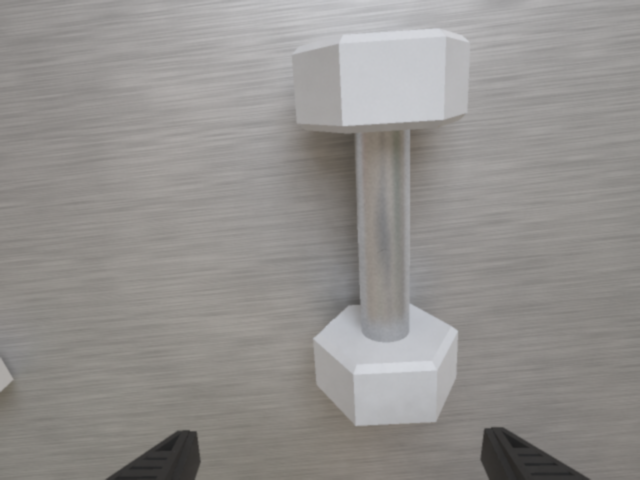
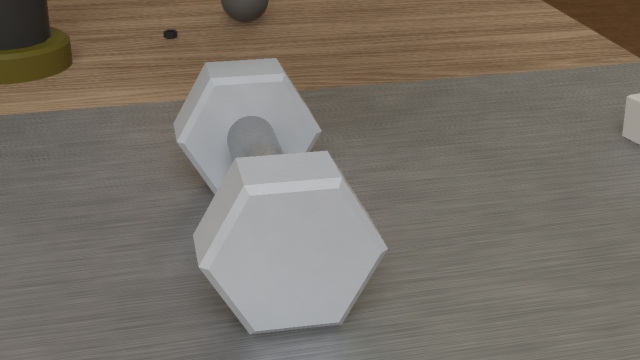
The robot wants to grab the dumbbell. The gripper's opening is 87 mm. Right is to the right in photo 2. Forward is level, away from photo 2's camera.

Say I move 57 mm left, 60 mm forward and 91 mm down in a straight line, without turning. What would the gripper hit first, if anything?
Nothing
